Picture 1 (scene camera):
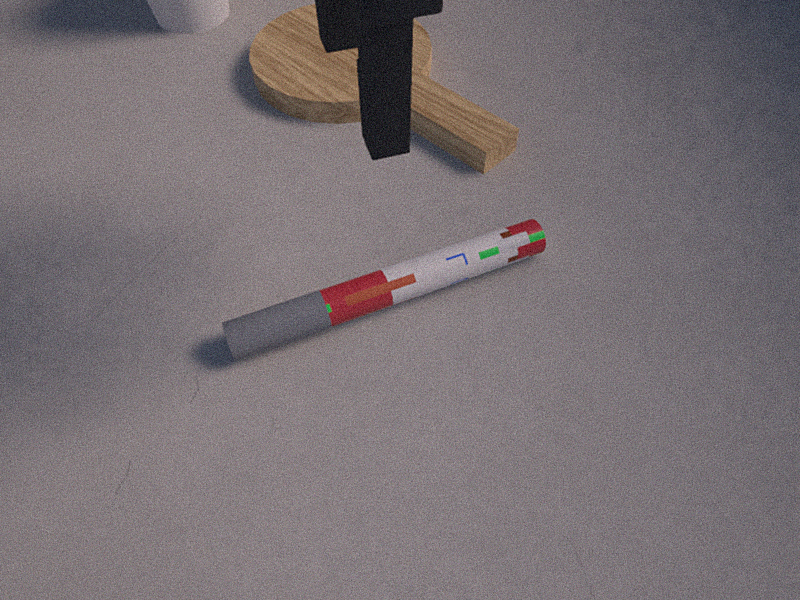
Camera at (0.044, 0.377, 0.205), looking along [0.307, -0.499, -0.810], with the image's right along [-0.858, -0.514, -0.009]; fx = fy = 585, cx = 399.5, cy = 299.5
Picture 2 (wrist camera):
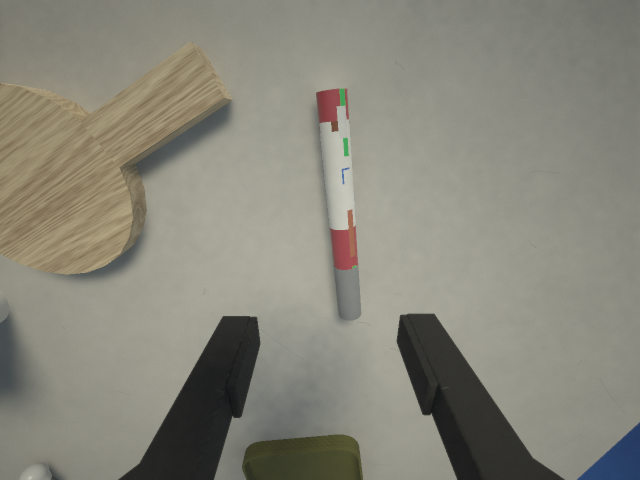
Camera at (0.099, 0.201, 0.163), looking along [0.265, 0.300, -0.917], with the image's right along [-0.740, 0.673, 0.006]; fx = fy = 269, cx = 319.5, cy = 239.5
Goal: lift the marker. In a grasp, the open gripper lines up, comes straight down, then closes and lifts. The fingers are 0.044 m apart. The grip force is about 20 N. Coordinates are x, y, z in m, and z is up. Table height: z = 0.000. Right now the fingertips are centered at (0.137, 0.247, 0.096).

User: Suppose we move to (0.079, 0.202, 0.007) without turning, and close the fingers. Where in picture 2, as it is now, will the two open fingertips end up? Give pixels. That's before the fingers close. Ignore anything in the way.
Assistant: (307, 95) and (392, 94)

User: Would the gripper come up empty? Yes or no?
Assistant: No

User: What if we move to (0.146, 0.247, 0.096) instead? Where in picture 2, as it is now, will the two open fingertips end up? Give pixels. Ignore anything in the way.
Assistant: (241, 343) and (376, 341)

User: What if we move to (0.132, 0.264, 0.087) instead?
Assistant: (308, 330) and (430, 328)

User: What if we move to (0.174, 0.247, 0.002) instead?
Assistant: (250, 260) and (315, 259)

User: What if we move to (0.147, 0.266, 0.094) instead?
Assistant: (281, 369) and (405, 368)
